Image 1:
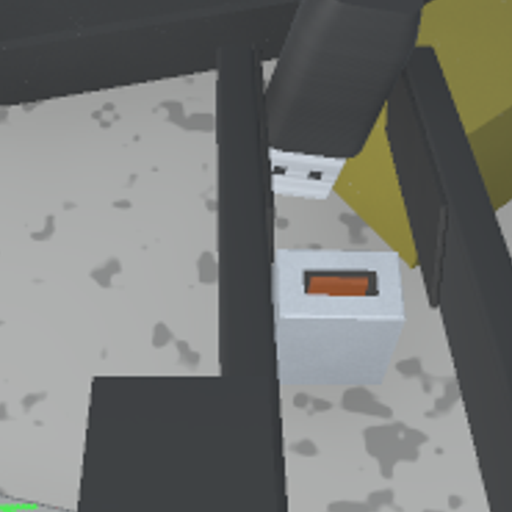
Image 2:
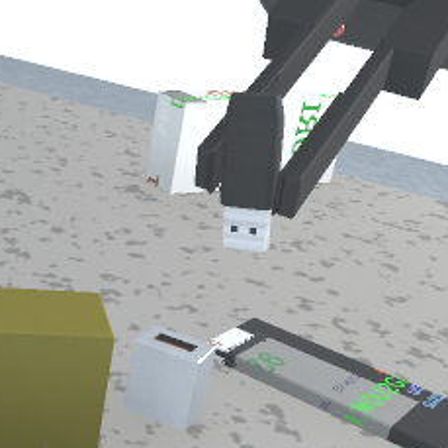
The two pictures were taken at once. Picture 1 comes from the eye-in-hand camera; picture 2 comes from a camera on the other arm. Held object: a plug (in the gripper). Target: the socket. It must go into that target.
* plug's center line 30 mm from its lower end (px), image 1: (347, 47)
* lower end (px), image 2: (245, 248)
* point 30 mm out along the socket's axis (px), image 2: (194, 248)
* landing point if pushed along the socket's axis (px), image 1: (263, 301)
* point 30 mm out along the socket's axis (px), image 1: (370, 176)
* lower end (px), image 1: (285, 183)
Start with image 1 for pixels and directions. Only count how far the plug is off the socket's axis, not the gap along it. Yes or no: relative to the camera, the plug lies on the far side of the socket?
No
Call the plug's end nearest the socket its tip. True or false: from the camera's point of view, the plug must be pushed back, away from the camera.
True
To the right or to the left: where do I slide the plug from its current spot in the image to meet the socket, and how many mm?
To the right, 11.9 mm
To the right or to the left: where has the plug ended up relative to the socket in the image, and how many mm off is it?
To the left, 11.9 mm
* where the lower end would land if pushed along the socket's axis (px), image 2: (221, 352)
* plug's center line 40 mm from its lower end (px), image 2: (255, 97)
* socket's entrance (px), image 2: (175, 342)
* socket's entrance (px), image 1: (340, 282)
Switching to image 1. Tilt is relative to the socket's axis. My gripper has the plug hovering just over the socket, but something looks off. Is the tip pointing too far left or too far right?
Too far left.
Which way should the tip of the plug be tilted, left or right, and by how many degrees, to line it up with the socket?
Right, 9 degrees
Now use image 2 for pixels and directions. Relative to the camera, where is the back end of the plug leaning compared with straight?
Away from the camera
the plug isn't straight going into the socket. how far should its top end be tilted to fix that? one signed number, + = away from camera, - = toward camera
-3°
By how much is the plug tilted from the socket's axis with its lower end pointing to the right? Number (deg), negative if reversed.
8
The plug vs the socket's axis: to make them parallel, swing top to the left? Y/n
no
